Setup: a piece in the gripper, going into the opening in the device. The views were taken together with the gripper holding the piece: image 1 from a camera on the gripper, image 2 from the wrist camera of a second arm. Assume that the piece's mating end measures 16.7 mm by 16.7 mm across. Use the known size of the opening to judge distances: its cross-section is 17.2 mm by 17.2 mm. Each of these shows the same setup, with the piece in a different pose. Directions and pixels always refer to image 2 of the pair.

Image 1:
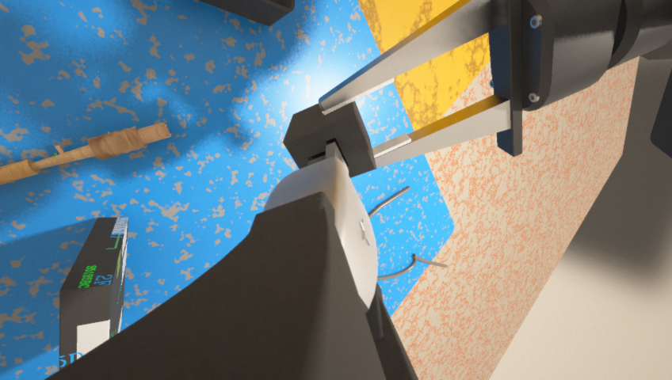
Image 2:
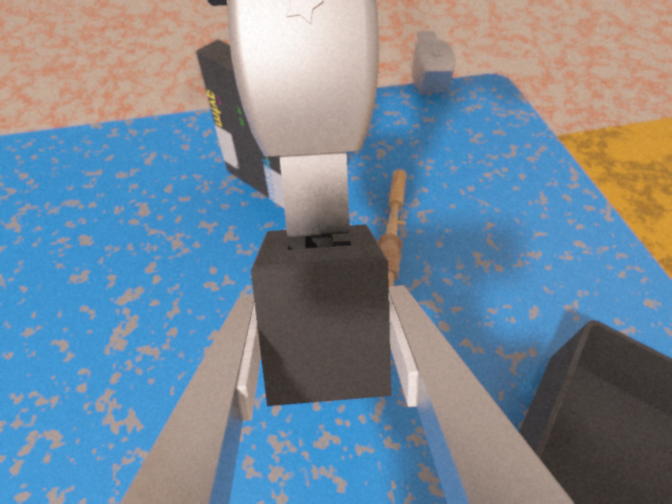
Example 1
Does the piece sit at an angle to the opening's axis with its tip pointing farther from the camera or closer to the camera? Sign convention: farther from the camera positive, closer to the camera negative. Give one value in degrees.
0
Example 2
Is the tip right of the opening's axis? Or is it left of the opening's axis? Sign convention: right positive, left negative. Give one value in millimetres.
0
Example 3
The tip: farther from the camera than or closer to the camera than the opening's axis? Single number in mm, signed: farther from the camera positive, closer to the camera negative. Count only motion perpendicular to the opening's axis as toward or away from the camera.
0
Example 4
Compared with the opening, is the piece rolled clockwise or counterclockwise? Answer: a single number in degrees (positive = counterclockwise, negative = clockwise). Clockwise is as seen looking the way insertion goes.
0
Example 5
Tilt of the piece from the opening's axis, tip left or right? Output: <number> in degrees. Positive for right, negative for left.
0
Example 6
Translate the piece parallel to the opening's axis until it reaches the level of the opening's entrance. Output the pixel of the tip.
(319, 239)
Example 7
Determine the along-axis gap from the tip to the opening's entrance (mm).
3 mm

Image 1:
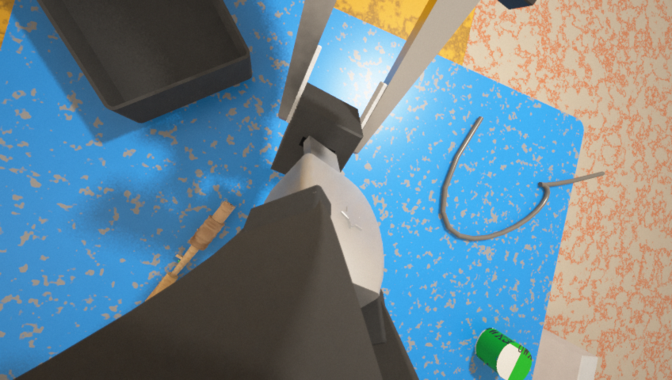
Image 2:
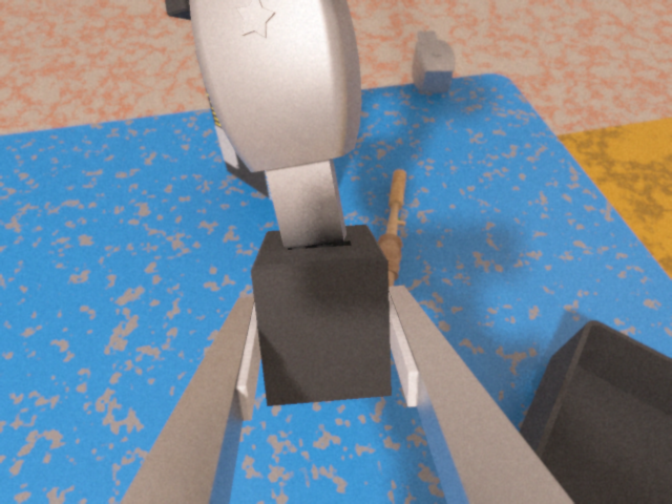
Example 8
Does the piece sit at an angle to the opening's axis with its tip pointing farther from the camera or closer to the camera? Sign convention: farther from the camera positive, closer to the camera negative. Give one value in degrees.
0
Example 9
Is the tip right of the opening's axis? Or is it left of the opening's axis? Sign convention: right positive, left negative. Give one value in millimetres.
+1
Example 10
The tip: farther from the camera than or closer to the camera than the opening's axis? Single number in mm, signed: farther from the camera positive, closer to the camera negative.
-2
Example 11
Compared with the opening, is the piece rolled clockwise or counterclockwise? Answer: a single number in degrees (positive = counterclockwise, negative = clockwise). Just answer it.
-15
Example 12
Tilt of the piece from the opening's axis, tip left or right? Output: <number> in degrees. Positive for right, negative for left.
+7
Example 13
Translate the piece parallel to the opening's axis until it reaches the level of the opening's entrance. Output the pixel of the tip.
(321, 240)
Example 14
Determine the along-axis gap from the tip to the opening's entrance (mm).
1 mm

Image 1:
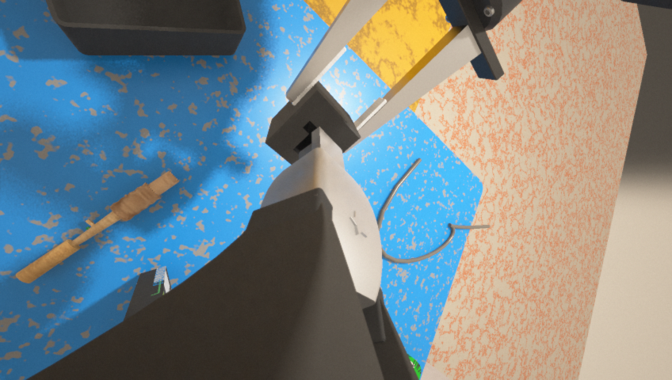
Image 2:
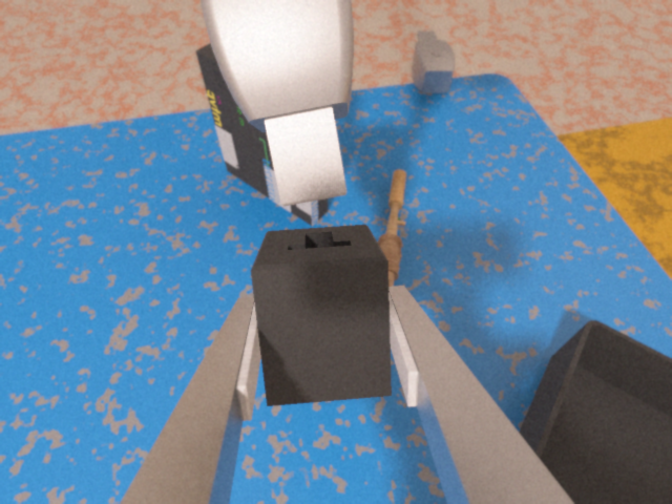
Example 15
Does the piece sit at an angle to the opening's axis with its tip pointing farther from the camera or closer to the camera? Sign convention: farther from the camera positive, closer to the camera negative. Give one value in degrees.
-9
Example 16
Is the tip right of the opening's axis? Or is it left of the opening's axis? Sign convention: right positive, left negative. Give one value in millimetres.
0
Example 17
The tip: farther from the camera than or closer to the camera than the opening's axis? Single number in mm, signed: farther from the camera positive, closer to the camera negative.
-5
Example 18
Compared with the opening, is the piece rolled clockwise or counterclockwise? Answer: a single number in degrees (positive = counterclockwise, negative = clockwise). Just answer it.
-4
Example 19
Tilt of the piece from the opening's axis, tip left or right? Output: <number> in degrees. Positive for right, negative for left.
+7
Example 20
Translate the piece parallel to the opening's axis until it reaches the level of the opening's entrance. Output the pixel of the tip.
(319, 243)
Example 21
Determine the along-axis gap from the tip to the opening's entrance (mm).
12 mm
